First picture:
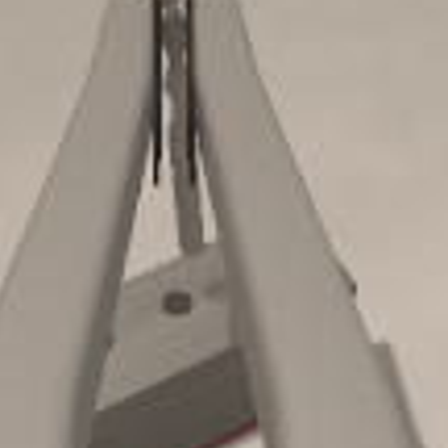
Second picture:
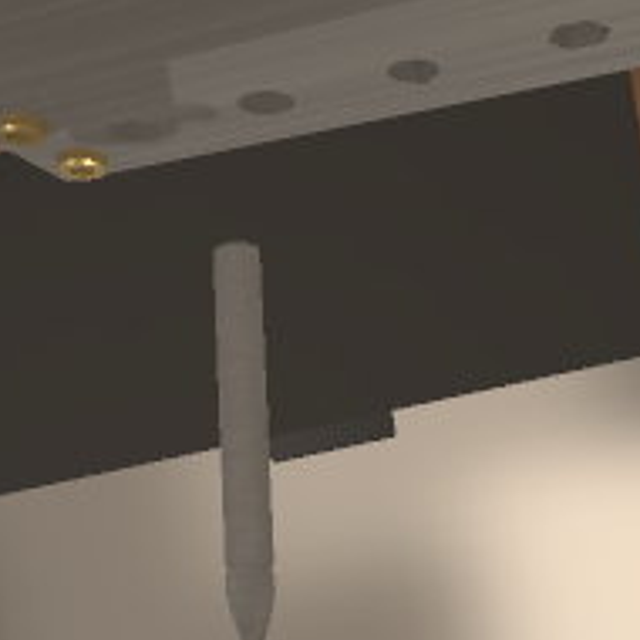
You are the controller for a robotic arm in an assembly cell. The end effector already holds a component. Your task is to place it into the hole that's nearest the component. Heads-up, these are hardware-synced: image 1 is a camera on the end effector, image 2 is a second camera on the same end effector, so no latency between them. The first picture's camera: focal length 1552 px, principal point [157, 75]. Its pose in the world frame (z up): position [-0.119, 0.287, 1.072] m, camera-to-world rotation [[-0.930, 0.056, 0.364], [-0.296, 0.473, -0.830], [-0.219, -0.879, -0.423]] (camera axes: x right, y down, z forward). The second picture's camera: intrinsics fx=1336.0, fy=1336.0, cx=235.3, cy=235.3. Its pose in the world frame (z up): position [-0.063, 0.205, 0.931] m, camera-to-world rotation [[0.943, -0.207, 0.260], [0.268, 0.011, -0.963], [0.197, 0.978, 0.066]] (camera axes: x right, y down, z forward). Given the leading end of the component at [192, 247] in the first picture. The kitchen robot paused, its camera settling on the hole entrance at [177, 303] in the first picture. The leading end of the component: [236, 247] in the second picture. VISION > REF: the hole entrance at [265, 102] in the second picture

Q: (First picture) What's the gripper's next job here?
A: Tilt the component's rear end 3° right, pivoting on its leading end. Move the component 2.5 mm left and 2.0 mm closer to the camera. Then slide it straight in.
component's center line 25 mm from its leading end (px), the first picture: [182, 149]
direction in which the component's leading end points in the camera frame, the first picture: [0.07, 0.66, 0.74]
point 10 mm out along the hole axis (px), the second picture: [265, 206]
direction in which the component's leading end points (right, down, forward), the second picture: [-0.04, -0.95, 0.32]
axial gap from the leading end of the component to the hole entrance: 13.1 mm
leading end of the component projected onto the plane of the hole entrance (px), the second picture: [238, 111]
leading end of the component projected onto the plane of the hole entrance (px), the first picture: [192, 293]
